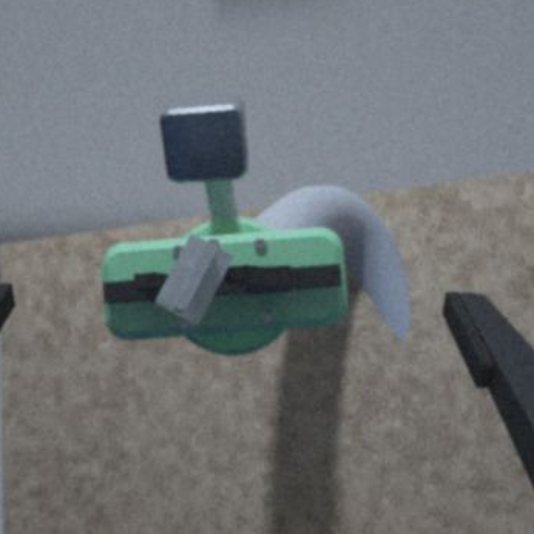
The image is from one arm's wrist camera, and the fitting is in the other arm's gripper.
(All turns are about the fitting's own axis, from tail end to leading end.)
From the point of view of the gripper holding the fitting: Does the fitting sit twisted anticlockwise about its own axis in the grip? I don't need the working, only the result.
Yes
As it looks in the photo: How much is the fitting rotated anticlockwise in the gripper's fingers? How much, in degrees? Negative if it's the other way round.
-31.7
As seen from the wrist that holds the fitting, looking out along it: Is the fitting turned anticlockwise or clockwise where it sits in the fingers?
Anticlockwise
